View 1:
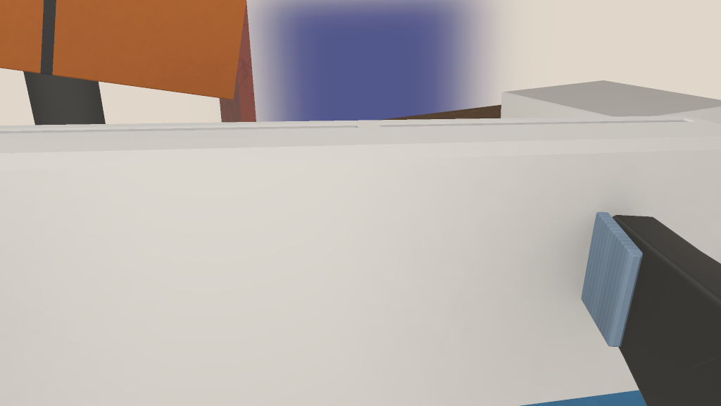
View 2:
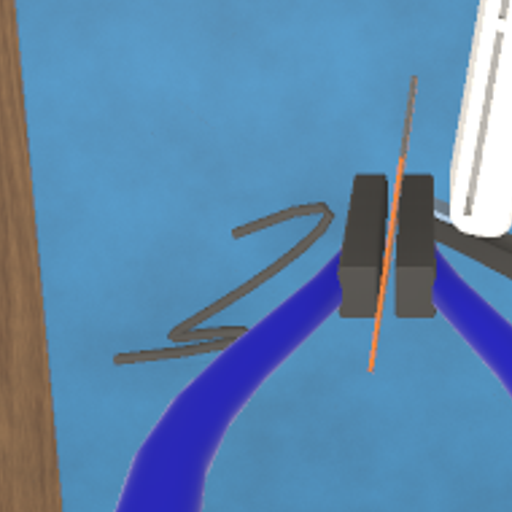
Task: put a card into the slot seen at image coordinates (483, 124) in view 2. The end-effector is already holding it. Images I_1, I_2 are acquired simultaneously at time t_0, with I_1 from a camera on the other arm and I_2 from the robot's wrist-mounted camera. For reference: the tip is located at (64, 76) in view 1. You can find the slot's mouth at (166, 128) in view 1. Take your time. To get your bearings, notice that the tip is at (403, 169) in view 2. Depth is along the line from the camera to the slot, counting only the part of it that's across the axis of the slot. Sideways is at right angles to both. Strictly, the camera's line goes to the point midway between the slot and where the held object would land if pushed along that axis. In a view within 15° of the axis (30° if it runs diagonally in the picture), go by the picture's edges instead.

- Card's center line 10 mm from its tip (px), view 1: (68, 13)
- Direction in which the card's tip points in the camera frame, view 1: [-0.18, 0.94, 0.28]
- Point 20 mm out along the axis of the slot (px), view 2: (487, 140)
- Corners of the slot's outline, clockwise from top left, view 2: (496, 31), (504, 32), (471, 216), (463, 215)
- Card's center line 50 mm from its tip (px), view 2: (398, 194)
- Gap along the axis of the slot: 4 mm
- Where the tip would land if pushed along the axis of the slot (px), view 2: (403, 165)
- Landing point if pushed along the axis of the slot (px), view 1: (67, 102)
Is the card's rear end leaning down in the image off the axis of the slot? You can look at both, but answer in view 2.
No
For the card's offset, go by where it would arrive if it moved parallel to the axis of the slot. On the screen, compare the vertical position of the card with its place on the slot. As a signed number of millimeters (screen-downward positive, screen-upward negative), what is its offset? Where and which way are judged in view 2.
+12 mm
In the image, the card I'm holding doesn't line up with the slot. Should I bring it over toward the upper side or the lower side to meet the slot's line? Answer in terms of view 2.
upper
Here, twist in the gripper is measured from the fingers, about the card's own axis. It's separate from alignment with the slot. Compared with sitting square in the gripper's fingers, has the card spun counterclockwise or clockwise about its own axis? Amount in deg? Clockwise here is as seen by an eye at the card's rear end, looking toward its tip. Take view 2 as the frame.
Clockwise, 8°
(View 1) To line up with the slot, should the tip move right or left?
Right
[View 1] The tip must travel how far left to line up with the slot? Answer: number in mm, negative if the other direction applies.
-14
